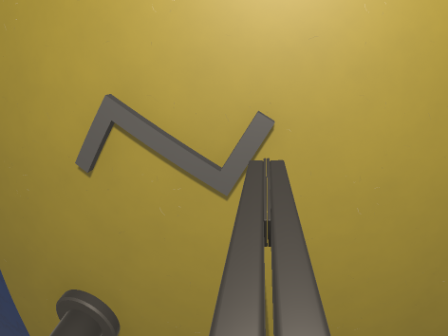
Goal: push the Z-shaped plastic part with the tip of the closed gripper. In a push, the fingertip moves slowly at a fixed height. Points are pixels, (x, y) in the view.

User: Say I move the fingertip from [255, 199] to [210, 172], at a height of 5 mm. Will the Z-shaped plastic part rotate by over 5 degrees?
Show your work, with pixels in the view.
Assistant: In the view, it goes mostly left.
The center of mass is at [165, 144].
The push's line passes through the center of mass.
Pushing left, through the center of mass, slides it with almost no turn.
Answer: No.
